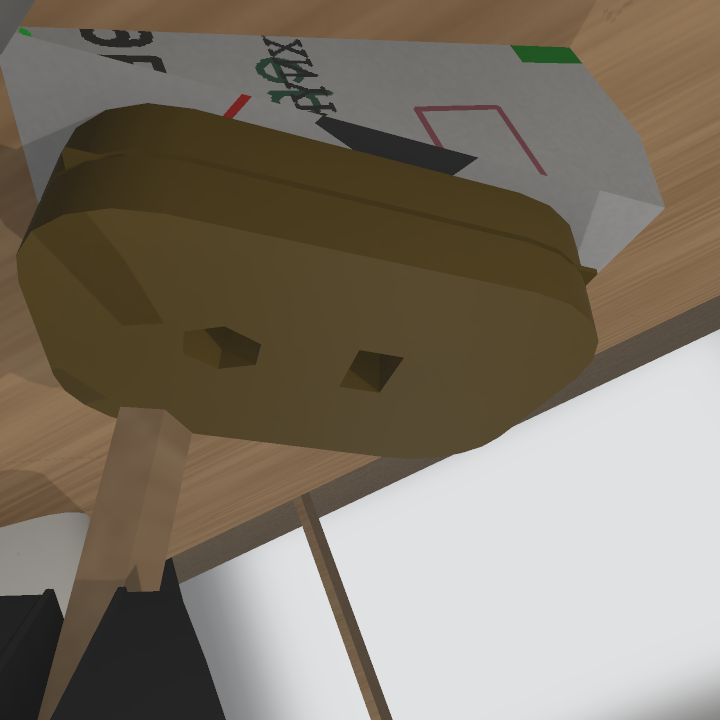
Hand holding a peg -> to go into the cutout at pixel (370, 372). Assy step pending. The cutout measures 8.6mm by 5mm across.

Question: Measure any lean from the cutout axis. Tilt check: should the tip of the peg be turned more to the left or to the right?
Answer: left

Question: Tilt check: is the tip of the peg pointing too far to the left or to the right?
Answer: right

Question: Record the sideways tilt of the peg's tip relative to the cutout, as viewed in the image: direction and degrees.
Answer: Right, 2.1°

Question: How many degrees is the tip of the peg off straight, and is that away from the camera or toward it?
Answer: 8.1°, toward the camera

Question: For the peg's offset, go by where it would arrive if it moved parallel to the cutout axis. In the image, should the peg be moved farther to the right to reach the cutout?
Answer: Yes

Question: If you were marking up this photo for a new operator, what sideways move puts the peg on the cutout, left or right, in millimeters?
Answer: Right, 21.4 mm
